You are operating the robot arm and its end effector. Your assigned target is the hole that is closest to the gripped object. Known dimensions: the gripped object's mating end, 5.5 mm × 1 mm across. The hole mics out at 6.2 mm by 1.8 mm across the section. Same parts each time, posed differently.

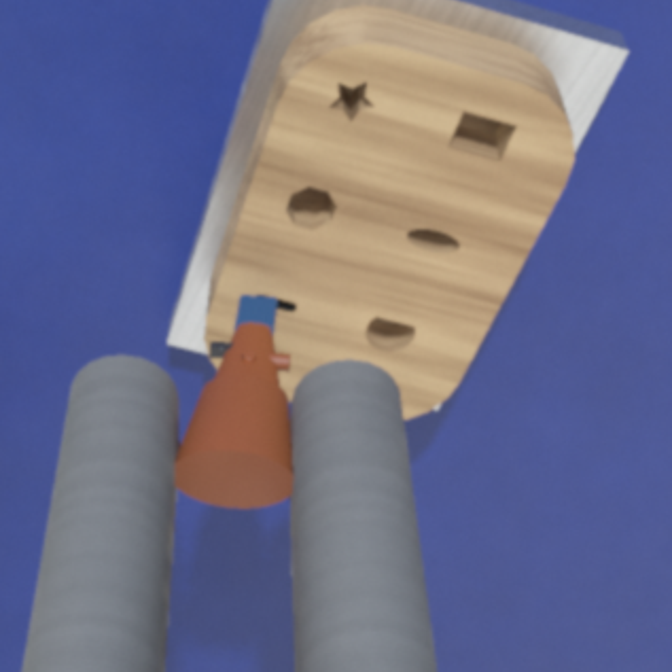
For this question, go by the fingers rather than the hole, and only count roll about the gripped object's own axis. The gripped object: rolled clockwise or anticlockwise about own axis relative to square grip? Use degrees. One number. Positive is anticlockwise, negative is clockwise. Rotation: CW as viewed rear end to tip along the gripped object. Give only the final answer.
0
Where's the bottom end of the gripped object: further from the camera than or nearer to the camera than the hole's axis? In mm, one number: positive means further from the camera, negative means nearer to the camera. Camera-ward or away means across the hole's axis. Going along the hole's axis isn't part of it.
-0.9
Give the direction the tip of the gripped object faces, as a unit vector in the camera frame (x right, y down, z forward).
[0.11, -0.70, 0.70]

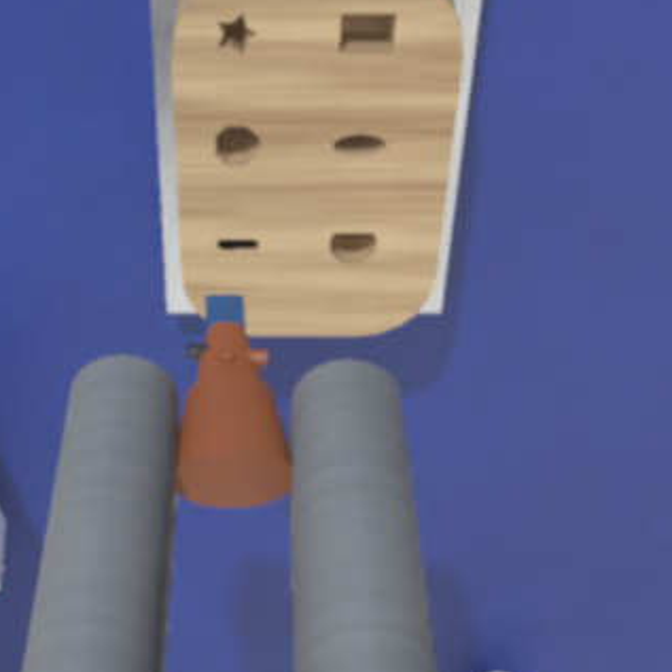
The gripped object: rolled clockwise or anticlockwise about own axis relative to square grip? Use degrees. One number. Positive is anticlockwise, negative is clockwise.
0
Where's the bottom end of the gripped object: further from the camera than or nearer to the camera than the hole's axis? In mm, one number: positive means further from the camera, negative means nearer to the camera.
-0.1
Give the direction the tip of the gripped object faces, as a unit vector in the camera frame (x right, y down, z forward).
[-0.03, -0.71, 0.71]

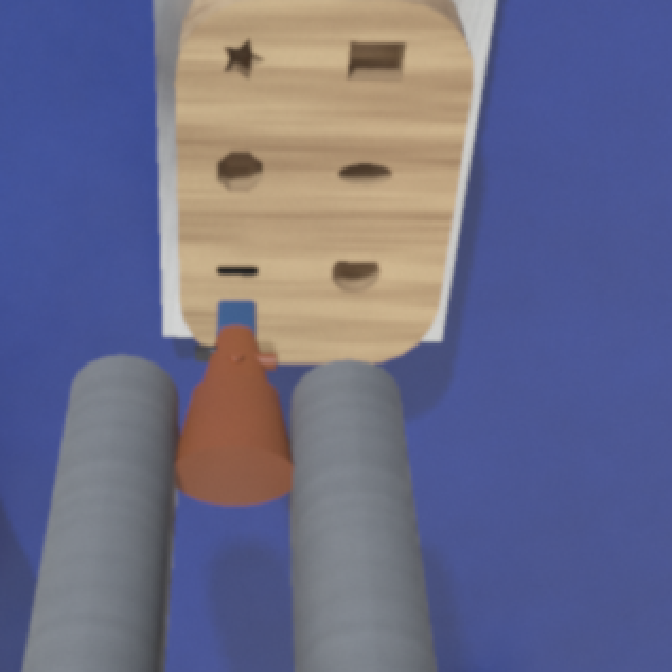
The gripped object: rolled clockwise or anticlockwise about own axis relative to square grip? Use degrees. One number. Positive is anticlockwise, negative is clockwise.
0
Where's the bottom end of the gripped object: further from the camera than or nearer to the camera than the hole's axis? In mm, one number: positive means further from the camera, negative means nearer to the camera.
0.0
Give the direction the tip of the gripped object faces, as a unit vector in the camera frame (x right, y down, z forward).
[0.02, -0.68, 0.74]

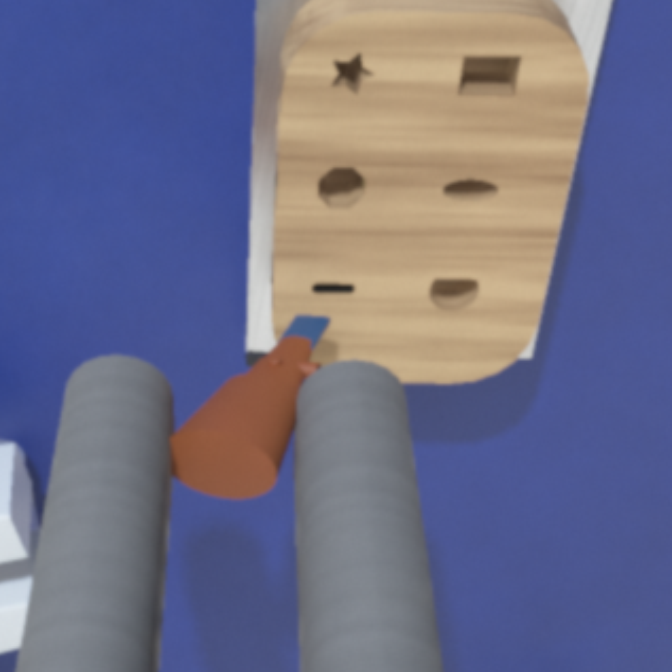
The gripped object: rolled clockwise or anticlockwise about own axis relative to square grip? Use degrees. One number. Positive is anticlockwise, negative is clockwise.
9
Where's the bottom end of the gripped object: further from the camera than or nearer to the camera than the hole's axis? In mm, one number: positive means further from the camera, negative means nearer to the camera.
1.7
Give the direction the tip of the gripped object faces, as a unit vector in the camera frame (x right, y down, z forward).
[0.38, -0.58, 0.72]

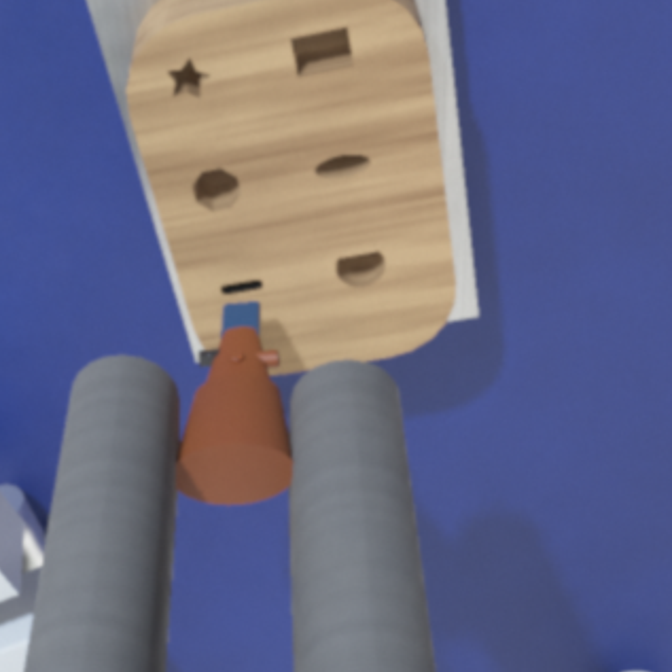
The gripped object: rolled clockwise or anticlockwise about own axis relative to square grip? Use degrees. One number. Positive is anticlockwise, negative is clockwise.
9
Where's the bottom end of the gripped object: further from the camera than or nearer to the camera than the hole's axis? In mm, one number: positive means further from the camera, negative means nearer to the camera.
0.2
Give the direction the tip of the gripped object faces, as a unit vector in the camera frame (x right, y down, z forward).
[0.04, -0.66, 0.75]

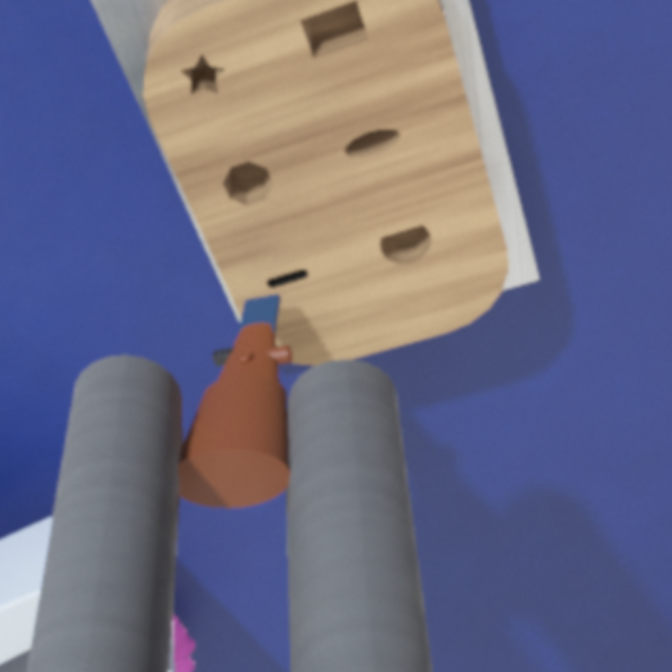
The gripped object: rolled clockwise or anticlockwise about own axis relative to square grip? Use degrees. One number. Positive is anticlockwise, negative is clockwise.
18
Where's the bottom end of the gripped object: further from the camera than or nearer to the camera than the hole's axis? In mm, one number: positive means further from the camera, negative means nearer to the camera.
1.3
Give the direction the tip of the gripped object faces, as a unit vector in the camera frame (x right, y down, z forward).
[0.14, -0.70, 0.70]

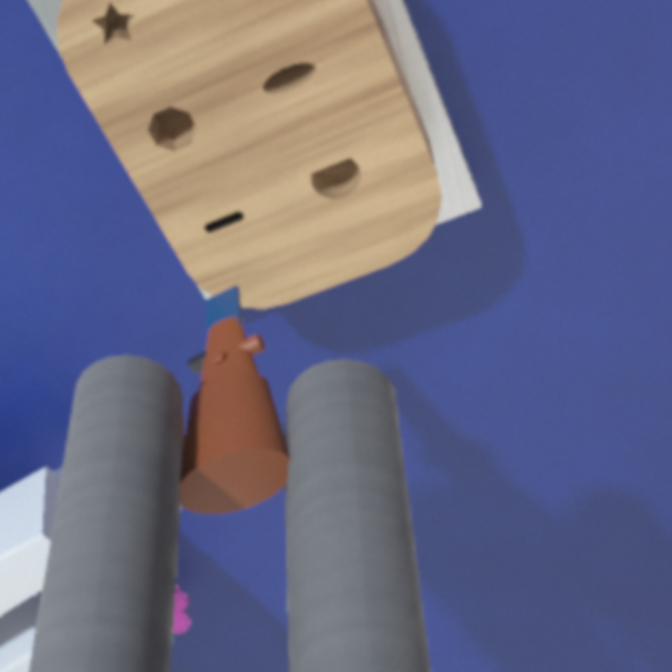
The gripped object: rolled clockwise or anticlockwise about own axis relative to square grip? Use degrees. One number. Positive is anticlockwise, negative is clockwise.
31
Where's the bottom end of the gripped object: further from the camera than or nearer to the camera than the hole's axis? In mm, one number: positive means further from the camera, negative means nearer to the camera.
5.4
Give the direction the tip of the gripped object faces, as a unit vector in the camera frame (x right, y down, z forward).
[-0.04, -0.73, 0.69]

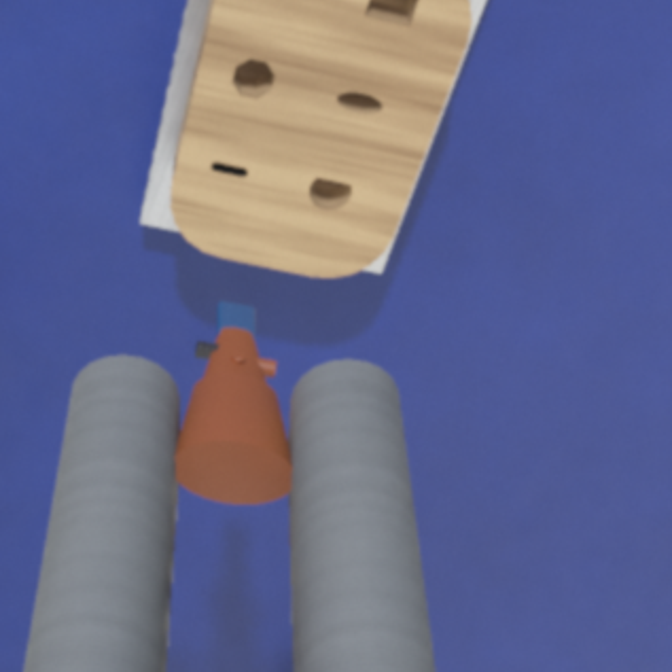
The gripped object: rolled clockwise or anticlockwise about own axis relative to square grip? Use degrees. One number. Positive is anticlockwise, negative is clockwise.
-11
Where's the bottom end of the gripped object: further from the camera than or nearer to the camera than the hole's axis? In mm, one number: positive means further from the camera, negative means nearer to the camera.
0.5
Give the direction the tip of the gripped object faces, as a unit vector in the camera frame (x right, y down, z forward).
[0.02, -0.65, 0.76]
